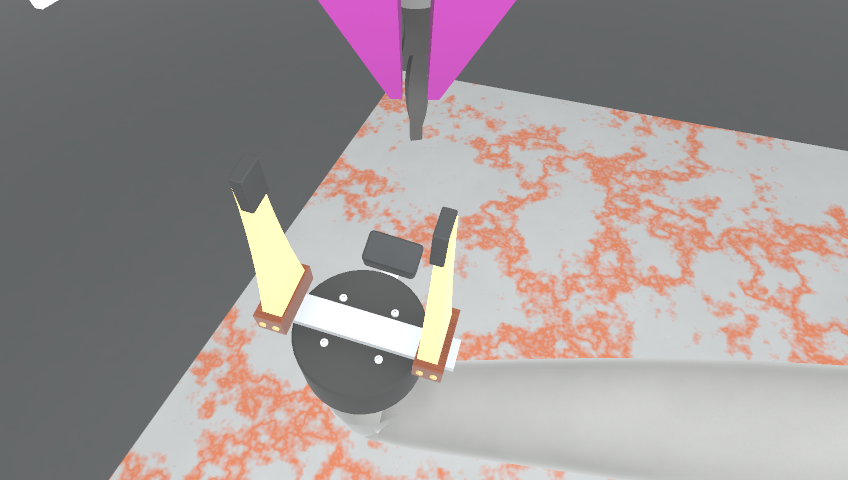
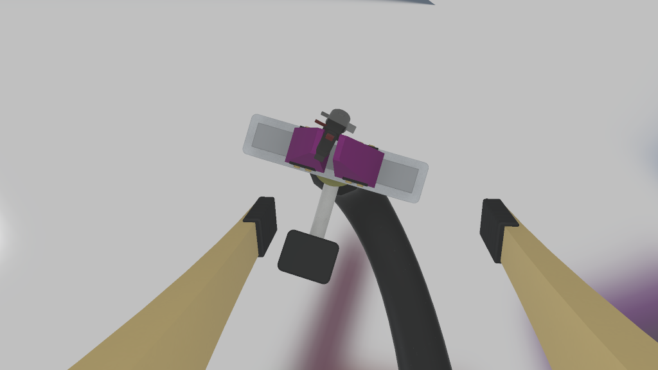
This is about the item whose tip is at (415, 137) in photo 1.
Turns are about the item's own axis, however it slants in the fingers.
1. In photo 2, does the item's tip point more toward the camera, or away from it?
toward
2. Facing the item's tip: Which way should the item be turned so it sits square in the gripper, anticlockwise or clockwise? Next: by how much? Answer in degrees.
anticlockwise, 12°
